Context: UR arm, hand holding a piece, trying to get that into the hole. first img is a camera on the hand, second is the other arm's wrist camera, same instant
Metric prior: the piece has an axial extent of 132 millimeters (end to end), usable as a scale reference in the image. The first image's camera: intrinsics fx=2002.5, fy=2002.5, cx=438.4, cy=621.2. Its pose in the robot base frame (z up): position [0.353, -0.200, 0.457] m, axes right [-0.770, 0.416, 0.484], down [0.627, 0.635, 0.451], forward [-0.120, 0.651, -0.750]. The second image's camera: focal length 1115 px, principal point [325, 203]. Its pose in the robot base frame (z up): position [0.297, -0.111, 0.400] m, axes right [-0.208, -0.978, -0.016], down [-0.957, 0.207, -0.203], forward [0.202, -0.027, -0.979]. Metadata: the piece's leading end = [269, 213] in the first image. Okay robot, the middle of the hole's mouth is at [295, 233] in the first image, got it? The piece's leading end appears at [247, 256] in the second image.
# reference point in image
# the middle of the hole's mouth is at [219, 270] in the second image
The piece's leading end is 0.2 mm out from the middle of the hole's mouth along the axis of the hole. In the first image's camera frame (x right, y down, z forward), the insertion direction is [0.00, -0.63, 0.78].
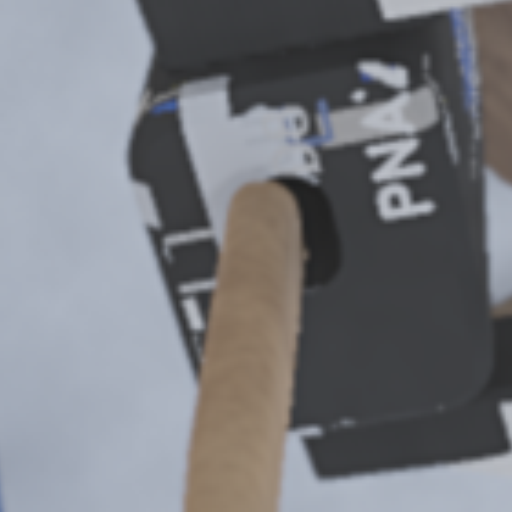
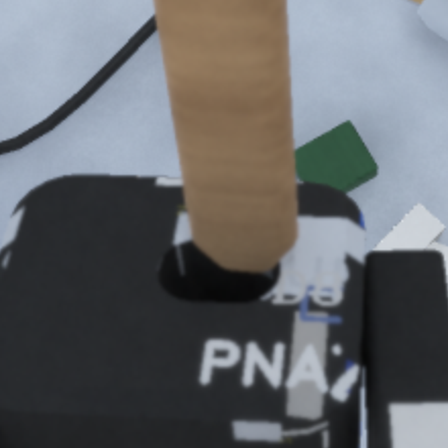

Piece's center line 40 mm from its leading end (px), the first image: [238, 443]
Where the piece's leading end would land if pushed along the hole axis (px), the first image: [269, 212]
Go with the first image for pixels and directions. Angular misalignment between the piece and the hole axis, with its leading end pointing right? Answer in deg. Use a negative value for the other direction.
0
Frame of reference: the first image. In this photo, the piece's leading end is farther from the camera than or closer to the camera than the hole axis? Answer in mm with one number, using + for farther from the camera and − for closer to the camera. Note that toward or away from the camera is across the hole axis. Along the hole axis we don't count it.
-1.9
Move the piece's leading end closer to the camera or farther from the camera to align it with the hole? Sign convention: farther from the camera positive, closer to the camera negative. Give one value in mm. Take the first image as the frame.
1.9
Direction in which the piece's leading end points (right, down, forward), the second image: [0.01, 0.66, 0.75]
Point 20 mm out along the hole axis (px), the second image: [200, 134]
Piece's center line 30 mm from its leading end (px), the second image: [223, 34]
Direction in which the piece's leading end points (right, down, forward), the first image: [0.00, -0.63, 0.78]
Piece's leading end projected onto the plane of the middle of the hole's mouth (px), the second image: [247, 257]
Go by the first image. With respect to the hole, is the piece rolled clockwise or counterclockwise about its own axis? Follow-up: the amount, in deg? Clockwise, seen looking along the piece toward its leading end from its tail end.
Clockwise, 5°
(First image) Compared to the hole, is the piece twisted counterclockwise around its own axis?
No
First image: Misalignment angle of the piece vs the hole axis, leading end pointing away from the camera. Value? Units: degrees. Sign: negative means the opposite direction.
0
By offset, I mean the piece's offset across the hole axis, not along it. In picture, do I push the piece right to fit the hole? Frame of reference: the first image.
Yes
